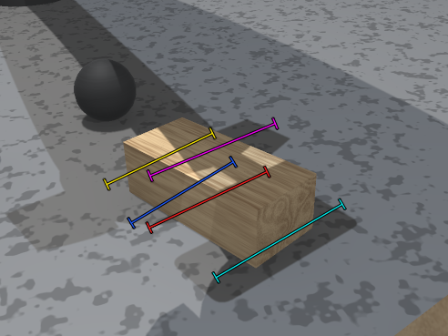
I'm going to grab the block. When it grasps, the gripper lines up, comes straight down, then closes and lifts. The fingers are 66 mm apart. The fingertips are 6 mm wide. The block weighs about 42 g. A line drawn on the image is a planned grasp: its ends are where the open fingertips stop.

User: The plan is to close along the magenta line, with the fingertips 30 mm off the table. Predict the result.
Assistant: The fingers miss it, and close on air.
